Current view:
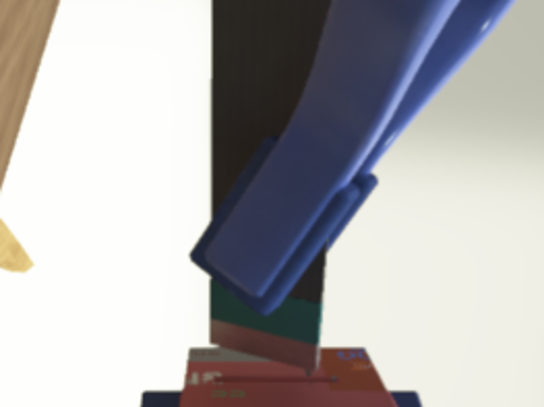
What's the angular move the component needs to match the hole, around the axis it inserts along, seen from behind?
23 degrees counterclockwise

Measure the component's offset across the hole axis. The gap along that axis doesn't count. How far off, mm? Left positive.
2 mm

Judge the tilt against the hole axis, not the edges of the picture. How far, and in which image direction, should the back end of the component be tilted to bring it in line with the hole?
2° to the left

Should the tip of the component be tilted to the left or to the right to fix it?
The tip should be tilted to the right.

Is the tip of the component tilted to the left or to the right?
The tip is tilted to the left.

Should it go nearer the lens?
Yes

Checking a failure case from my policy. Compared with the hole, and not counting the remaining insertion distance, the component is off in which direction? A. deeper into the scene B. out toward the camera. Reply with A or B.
A

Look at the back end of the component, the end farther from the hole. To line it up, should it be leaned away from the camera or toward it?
Away
